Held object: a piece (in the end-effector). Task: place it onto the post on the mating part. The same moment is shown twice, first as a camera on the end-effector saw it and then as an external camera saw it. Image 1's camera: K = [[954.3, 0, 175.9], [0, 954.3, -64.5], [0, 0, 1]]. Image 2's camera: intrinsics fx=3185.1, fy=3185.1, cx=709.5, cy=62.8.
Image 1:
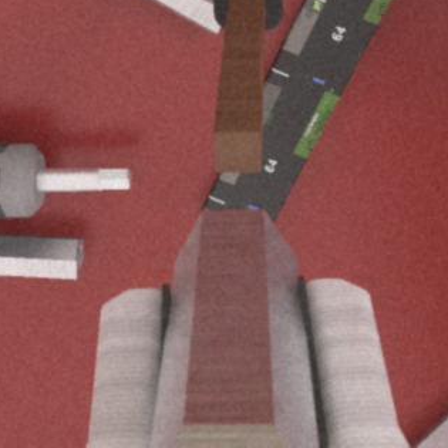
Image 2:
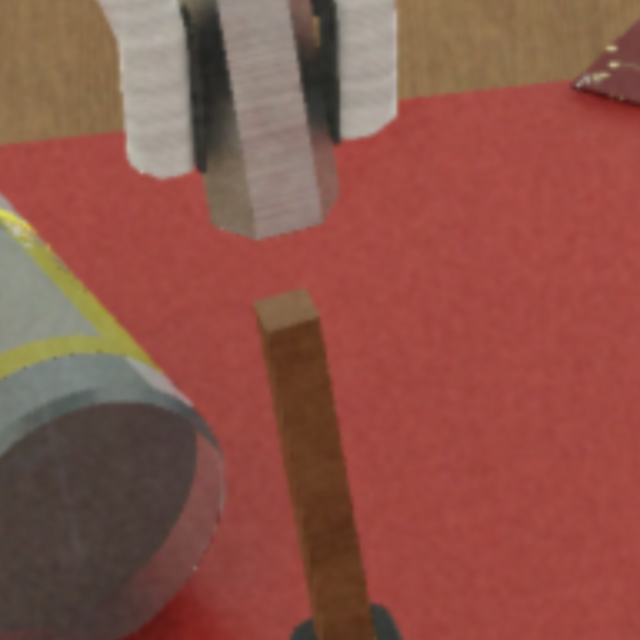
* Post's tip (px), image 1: (237, 152)
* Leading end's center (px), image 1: (235, 257)
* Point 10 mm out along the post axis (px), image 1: (234, 195)
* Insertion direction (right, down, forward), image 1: [0.10, -0.33, 0.94]
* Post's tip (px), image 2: (286, 309)
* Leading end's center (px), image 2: (276, 211)
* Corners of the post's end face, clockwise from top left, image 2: (252, 302), (305, 286), (320, 316), (267, 332)
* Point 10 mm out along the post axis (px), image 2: (273, 239)
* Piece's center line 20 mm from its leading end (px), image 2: (249, 47)
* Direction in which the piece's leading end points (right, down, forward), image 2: [0.09, 0.91, 0.40]
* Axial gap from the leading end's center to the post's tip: 0.0167 m
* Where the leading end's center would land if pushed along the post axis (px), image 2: (297, 329)
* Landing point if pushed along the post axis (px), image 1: (240, 179)

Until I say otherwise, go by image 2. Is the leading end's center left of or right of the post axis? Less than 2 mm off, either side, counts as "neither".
neither

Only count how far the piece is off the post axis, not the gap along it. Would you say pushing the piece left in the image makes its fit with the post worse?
No

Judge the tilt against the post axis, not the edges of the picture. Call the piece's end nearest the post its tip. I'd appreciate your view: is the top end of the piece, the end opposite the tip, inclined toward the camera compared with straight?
No

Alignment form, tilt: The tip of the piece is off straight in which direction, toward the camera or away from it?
The tip is off straight by 10° toward the camera.

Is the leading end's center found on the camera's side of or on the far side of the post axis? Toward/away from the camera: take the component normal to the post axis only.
Camera's side

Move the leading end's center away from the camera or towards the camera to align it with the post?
Away

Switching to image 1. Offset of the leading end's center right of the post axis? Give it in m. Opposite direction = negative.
0.0007

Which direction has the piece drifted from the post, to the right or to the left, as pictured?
It has drifted to the right.

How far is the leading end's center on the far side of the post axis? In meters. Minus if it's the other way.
0.0042

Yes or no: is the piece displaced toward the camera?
No
